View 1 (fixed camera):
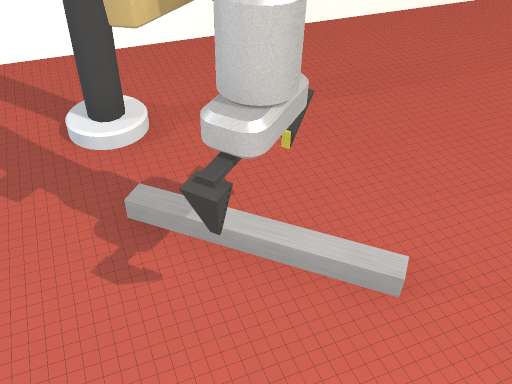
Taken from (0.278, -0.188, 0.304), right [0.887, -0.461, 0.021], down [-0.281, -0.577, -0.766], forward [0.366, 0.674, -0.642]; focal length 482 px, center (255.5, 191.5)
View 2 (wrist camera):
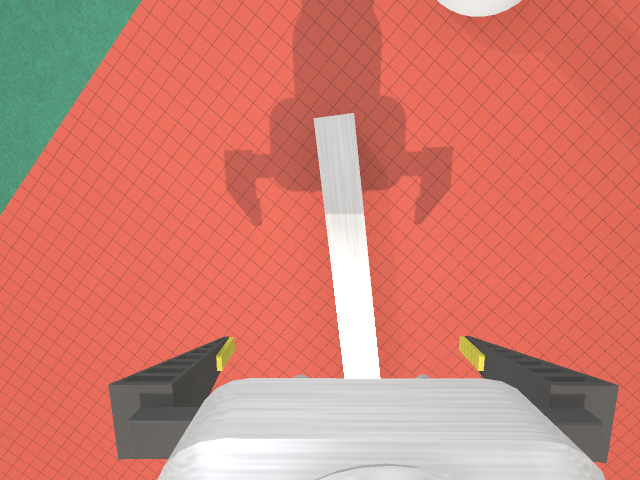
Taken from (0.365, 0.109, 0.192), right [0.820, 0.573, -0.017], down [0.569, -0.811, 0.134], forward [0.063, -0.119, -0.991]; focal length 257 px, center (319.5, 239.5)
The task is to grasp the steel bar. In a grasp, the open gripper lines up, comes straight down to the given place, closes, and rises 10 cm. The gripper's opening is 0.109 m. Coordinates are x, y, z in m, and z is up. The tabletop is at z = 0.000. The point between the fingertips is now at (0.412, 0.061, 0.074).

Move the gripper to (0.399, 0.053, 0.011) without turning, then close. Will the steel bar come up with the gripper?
Yes.

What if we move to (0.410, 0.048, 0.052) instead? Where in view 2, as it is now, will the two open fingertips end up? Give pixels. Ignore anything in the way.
(233, 338) and (421, 337)

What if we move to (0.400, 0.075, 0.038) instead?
(249, 284) and (426, 283)
